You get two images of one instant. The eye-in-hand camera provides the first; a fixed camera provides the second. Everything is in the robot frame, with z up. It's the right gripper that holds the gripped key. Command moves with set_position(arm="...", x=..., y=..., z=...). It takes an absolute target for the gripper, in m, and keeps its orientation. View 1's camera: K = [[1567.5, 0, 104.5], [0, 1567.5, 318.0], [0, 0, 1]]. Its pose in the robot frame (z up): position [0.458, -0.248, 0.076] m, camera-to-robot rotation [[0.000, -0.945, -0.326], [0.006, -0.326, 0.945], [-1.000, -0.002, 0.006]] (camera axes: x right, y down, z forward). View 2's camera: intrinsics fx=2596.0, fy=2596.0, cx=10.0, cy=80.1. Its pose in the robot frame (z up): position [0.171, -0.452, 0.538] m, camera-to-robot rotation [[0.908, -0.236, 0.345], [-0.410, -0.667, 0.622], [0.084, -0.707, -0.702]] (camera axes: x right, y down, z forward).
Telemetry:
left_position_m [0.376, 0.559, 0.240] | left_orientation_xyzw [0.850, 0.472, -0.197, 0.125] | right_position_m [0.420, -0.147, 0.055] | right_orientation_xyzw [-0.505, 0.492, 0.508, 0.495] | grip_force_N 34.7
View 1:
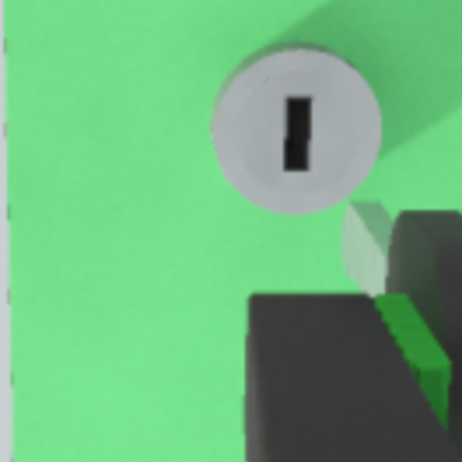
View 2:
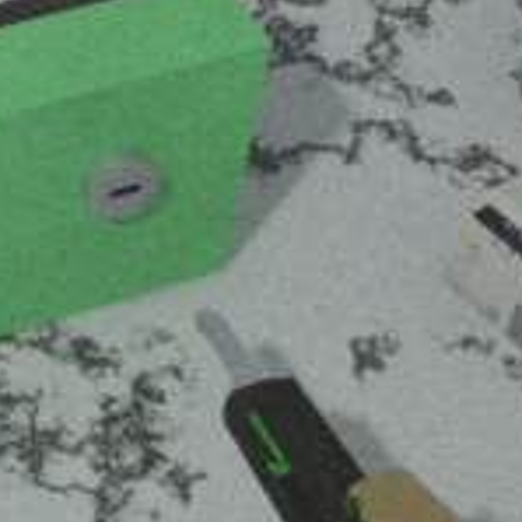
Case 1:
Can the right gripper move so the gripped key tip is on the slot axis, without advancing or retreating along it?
set_position(arm="right", x=0.420, y=-0.147, z=0.056)
